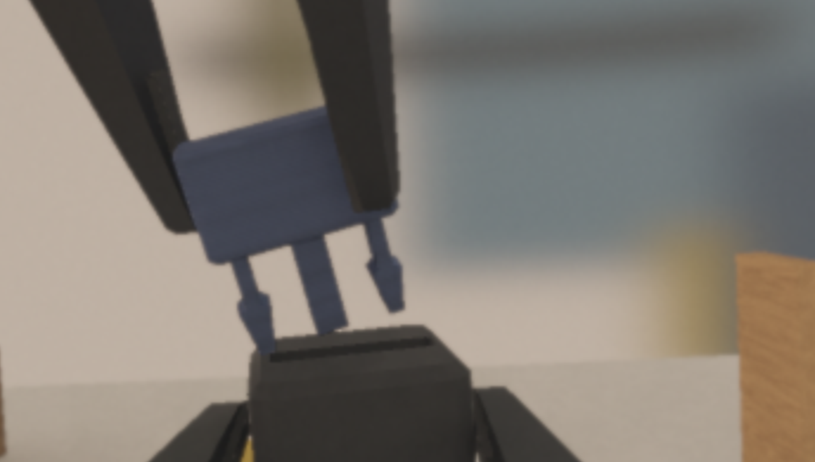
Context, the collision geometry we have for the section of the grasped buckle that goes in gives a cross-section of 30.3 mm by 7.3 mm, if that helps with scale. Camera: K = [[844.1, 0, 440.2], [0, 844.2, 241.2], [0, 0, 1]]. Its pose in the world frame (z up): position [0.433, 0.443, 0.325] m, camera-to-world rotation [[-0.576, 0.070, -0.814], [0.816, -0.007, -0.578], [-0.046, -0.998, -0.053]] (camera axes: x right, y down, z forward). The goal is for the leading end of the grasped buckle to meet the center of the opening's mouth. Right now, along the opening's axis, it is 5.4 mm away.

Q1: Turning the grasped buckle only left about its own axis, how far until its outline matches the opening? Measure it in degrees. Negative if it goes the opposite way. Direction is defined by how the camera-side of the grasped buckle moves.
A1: 2

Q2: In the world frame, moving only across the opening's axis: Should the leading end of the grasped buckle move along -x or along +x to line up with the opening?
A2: -x

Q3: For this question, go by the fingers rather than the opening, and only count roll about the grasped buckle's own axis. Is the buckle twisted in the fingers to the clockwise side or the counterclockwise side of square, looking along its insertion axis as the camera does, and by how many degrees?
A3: the counterclockwise side, 28 degrees

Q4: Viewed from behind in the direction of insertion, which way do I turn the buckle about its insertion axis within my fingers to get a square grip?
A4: Clockwise

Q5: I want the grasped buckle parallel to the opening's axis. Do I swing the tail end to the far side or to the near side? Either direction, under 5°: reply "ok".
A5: far side

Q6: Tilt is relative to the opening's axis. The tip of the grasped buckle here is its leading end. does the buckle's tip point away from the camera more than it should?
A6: yes

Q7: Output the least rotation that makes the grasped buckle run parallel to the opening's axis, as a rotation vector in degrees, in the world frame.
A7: [2, -18, 0]

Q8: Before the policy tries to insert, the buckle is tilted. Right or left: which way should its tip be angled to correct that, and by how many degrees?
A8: Left, 10 degrees

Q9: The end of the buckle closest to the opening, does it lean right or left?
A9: It leans right.

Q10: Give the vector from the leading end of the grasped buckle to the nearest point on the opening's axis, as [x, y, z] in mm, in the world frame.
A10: [-3.9, 1.4, 0.2]

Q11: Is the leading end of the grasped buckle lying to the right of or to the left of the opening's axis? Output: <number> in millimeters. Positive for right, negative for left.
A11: -4

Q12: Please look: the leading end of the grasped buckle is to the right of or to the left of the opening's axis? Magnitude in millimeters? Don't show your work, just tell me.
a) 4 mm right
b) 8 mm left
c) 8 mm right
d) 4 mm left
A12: d
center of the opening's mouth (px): (352, 349)
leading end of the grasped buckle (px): (331, 324)
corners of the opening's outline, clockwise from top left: (268, 353), (429, 336), (438, 345), (268, 363)
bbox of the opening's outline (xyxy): [268, 336, 438, 363]
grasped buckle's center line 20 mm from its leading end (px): (302, 225)
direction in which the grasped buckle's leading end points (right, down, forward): [0.20, 0.91, 0.37]
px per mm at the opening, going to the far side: 1.2
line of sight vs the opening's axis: 77°
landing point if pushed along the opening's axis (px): (333, 353)
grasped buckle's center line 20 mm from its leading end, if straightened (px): (323, 216)
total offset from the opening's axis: 4 mm
